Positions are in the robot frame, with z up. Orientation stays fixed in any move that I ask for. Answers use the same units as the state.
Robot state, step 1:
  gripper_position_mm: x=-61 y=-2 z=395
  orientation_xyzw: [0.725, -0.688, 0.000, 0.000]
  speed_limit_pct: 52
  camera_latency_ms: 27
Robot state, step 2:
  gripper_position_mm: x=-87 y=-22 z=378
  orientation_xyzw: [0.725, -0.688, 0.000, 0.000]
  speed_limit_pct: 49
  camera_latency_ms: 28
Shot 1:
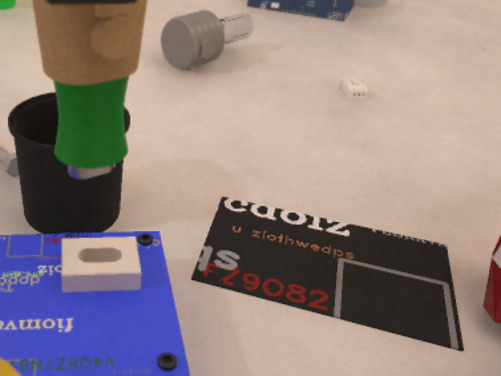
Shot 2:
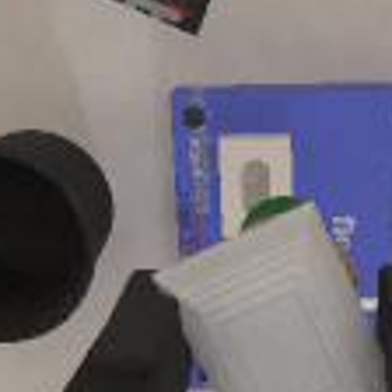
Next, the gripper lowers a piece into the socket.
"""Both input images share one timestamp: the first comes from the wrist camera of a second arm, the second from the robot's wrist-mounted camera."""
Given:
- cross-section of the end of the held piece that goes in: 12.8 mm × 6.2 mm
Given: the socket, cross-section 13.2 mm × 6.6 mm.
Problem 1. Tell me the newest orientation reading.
[0.725, -0.688, 0.000, 0.000]
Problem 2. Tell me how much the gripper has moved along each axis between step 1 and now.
x=-26 y=-20 z=-17
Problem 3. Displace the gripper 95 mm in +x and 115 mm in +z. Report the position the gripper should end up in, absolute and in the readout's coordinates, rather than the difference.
x=8 y=-22 z=493
